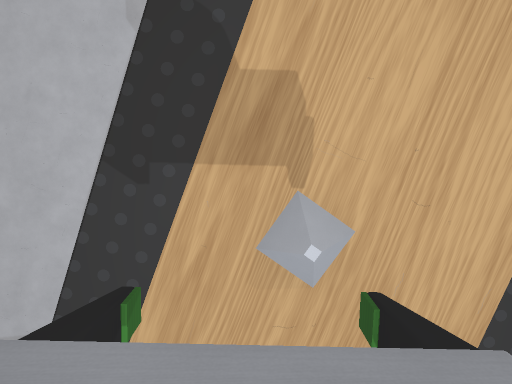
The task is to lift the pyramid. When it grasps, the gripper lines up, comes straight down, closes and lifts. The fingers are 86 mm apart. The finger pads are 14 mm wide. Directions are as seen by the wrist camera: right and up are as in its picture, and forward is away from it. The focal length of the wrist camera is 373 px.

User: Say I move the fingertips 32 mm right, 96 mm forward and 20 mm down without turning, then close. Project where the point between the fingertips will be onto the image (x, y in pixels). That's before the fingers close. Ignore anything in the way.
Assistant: [302, 292]

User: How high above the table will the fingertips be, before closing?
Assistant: 17 mm

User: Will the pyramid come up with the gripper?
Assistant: No

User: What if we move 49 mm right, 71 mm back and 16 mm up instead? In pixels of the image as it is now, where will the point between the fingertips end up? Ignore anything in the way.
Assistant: [485, 334]
